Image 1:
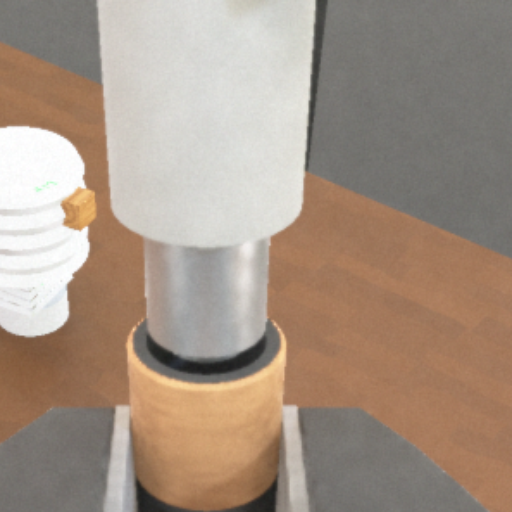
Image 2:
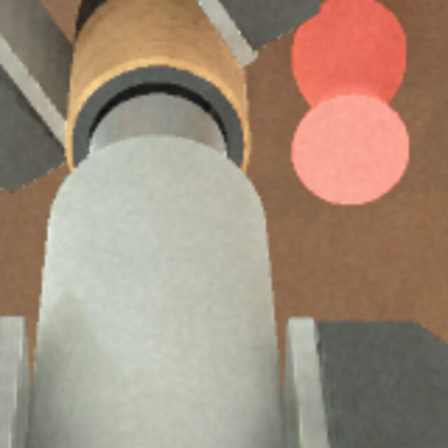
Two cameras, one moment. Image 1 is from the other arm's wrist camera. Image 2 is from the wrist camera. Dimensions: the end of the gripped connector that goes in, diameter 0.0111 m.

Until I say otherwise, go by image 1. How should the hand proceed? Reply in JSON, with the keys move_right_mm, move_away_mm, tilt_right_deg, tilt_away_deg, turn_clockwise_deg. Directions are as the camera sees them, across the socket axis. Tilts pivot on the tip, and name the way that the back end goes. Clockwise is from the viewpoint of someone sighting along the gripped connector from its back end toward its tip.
{"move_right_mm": 0.0, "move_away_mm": 0.0, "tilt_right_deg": 0, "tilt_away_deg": 0, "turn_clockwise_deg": 0}
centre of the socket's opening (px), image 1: (206, 340)
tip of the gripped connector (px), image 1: (206, 338)
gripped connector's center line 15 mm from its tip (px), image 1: (206, 188)
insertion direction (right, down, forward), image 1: [0.00, 0.73, 0.69]
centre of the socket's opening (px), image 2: (157, 147)
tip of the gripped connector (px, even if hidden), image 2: (157, 148)
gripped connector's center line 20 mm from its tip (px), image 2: (157, 277)
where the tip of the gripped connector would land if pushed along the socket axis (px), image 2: (157, 147)
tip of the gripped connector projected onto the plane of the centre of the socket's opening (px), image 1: (206, 340)
